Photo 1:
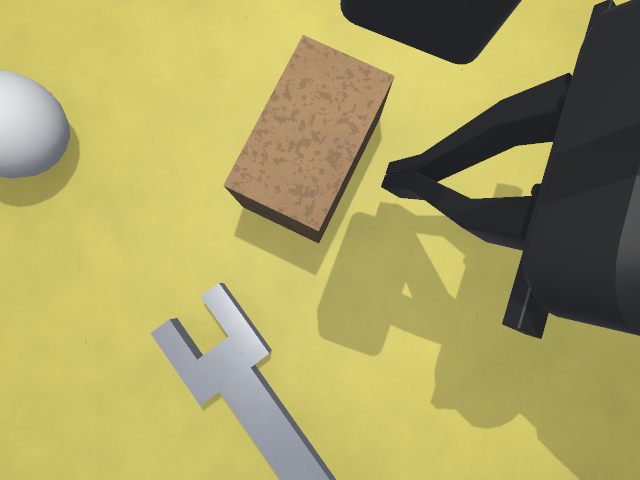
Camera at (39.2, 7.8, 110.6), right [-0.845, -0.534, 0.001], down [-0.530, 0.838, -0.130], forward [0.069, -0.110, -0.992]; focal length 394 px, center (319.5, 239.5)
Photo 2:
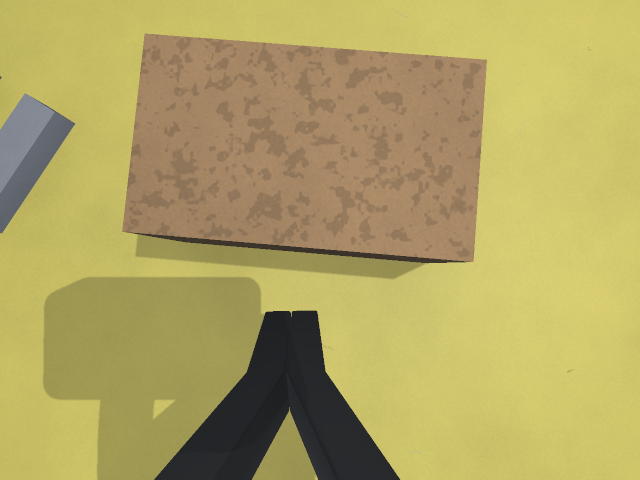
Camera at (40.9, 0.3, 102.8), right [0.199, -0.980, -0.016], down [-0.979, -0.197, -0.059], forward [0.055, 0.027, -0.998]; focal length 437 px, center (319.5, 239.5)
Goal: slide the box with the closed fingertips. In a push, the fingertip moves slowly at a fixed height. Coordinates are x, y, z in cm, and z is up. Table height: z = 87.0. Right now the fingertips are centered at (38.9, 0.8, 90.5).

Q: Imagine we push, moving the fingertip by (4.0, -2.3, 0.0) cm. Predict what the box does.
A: It slides, and turns counterclockwise by about 25° (seen from above).
